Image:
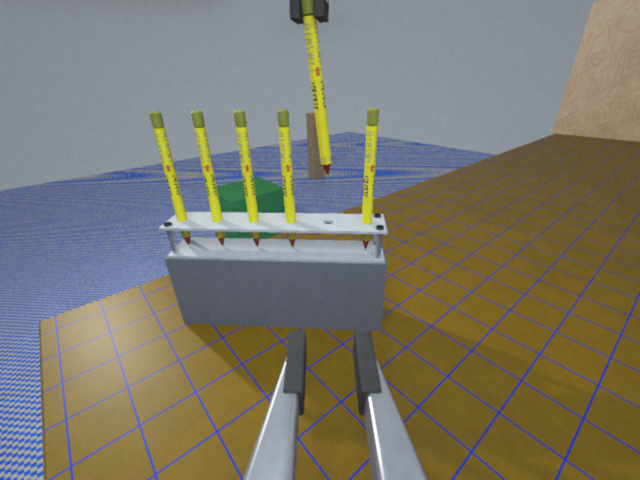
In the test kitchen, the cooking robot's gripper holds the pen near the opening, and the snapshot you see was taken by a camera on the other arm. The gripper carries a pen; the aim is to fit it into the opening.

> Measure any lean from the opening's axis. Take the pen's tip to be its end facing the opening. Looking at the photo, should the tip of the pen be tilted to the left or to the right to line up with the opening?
To the left.
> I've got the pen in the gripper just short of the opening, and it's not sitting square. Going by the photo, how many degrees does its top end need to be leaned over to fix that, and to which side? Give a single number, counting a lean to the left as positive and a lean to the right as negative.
-5.8°
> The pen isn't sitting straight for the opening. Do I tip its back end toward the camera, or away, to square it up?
Away
